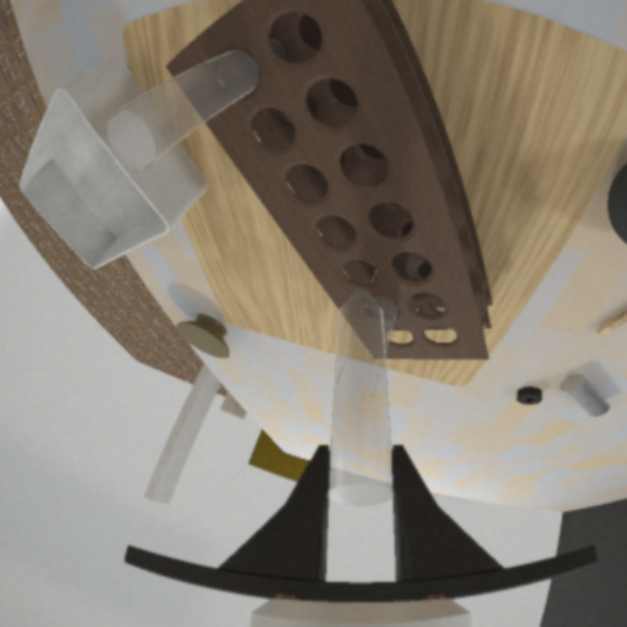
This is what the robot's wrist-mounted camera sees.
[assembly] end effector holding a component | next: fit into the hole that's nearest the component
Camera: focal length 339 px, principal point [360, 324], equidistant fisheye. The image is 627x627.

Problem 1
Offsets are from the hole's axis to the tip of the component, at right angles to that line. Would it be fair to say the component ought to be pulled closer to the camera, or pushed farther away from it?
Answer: pushed
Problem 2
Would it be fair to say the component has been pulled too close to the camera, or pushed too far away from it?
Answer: pulled
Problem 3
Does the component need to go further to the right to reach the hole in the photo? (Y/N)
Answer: N
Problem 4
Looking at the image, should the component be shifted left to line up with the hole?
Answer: Yes
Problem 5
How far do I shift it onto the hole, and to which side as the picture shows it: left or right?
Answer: 3.6 mm to the left
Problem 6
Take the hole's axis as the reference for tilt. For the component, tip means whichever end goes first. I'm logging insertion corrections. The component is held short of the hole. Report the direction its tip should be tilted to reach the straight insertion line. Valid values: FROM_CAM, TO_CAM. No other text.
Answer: TO_CAM
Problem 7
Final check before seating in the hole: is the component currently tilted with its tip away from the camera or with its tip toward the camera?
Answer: It is tilted with its tip 19° away from the camera.
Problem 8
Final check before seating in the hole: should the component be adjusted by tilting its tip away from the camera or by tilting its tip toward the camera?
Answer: It should be adjusted by tilting its tip 19° toward the camera.
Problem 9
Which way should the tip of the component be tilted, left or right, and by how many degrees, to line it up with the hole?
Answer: Right, 11 degrees
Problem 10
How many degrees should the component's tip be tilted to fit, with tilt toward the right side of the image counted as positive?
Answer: 11°
